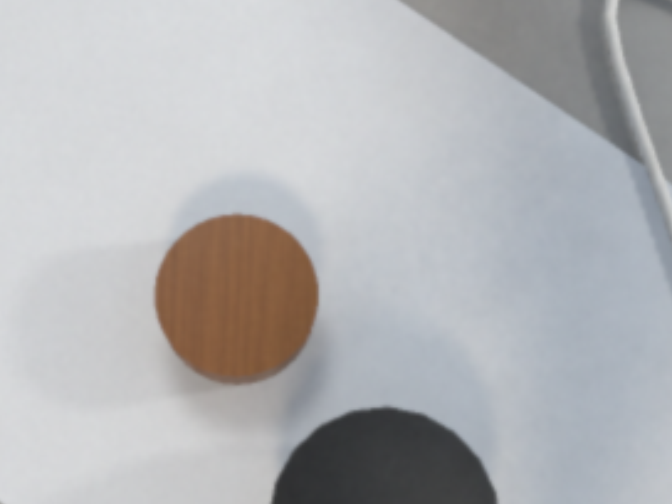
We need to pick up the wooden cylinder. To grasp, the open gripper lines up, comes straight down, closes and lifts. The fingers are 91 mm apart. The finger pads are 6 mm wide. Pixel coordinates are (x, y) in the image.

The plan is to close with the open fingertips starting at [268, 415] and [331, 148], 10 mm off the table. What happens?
It slips out as the fingers close.
